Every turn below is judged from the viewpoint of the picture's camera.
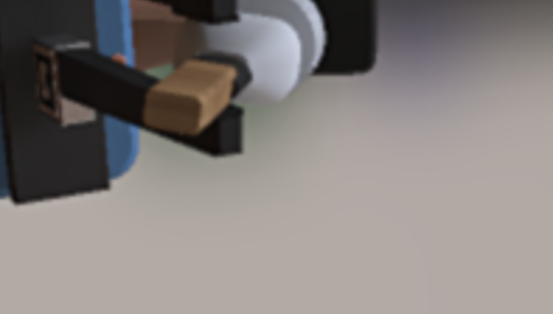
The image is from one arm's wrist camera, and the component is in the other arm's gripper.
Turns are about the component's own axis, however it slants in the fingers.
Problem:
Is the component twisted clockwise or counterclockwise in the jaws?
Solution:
clockwise
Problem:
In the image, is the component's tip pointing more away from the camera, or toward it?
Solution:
toward
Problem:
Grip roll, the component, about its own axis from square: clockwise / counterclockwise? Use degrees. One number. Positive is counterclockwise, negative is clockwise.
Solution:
-10.4
